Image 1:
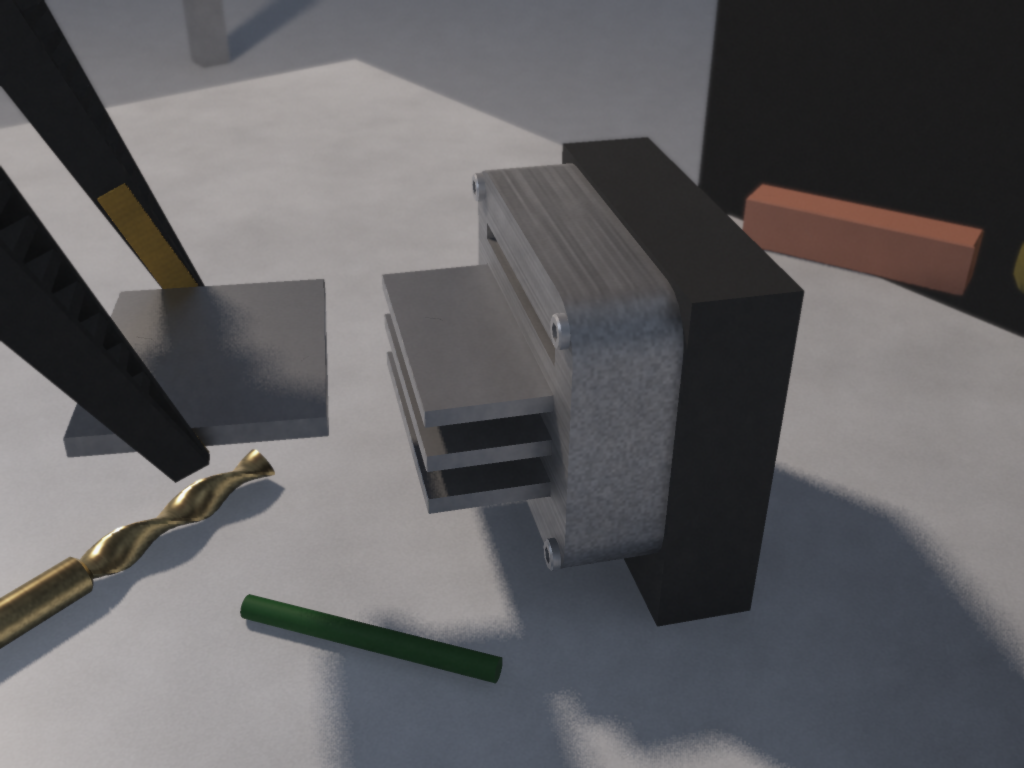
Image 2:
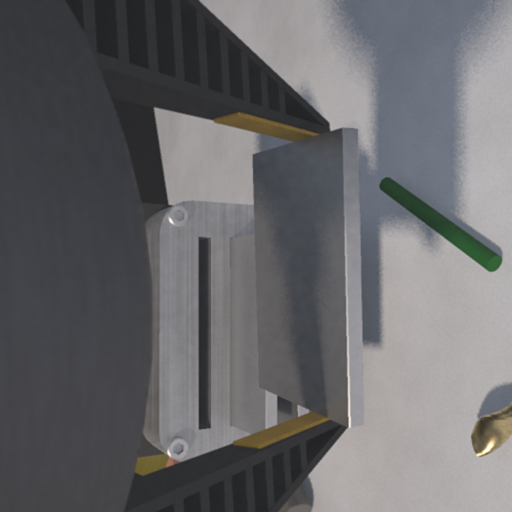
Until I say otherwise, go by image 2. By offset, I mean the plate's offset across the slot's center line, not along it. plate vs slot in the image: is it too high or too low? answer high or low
high

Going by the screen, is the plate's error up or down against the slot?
The error is up on the screen.

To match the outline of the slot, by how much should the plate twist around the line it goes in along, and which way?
Clockwise, 4°.

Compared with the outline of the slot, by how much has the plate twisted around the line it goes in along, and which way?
Anticlockwise, 4°.

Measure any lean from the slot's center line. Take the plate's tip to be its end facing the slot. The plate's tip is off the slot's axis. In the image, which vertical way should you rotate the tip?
Down

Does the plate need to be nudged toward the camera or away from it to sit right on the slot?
Away from it

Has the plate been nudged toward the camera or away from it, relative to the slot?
Toward it

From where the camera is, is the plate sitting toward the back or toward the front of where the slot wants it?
front
